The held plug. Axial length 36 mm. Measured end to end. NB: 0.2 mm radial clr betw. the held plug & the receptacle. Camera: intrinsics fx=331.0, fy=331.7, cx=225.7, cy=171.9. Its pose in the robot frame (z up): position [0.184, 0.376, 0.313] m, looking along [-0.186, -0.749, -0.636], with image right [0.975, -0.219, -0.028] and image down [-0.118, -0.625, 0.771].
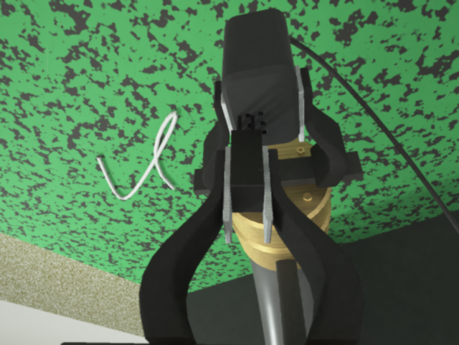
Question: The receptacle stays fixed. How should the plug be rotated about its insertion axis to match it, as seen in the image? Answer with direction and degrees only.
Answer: counterclockwise 9 degrees
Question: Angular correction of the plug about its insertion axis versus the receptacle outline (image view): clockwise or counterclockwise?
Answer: counterclockwise
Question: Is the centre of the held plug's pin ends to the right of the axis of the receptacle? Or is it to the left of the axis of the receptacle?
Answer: left
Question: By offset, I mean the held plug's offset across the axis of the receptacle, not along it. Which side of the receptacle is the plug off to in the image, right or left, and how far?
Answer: Left, 4.2 mm
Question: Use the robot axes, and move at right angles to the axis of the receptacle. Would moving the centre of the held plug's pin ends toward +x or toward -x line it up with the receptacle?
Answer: +x
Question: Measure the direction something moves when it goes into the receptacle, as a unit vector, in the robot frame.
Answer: [0.00, 0.01, -1.00]
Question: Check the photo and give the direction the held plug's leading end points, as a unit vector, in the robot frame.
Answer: [0.00, 0.01, -1.00]
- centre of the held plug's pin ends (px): (246, 126)
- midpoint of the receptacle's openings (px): (256, 124)
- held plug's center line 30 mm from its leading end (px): (247, 185)
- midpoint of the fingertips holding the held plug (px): (246, 159)
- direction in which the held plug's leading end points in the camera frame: [0.03, -0.78, 0.63]
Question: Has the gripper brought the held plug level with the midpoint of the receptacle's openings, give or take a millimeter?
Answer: yes
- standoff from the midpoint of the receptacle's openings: 0.1 mm
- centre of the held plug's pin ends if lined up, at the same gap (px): (256, 124)
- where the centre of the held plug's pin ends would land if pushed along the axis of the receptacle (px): (246, 126)
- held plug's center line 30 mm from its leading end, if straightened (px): (247, 185)
